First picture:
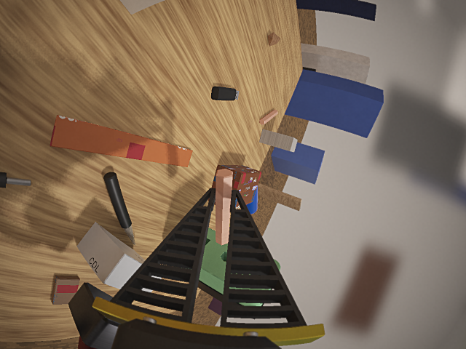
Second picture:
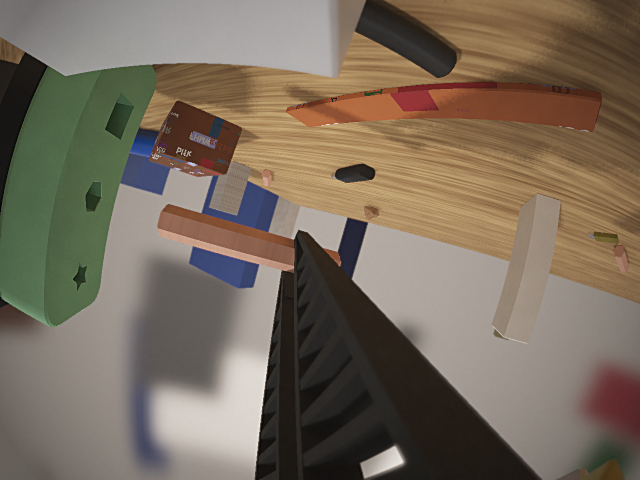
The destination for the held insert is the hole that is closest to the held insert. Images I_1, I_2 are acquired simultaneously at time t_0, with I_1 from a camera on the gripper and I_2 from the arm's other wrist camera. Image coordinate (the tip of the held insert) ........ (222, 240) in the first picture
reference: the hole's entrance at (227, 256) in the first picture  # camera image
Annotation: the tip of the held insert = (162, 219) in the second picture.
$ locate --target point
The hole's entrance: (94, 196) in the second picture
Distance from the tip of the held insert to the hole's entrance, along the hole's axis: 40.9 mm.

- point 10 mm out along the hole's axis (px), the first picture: (227, 251)
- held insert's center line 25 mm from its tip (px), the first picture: (222, 221)
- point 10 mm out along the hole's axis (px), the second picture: (110, 201)
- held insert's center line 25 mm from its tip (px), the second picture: (221, 236)
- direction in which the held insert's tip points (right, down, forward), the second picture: [-0.92, -0.27, -0.29]
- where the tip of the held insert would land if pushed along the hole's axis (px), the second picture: (81, 194)
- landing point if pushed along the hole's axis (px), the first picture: (221, 263)

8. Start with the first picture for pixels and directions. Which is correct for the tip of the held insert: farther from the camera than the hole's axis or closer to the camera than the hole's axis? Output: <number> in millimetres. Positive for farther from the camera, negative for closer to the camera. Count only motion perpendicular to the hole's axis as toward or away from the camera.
-10

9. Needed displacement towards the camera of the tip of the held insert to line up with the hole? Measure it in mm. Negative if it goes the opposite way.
-10

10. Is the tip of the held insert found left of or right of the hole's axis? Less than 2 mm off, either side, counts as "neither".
left

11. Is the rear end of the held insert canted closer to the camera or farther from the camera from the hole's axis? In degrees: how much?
0 degrees

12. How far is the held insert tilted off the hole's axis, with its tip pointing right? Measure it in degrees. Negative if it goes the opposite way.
0

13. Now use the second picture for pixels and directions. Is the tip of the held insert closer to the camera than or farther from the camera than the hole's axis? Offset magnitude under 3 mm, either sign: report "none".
closer

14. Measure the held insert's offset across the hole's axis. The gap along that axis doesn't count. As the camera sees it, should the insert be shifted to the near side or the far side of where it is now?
the far side

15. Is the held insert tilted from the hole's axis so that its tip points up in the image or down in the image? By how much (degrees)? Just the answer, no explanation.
0 degrees
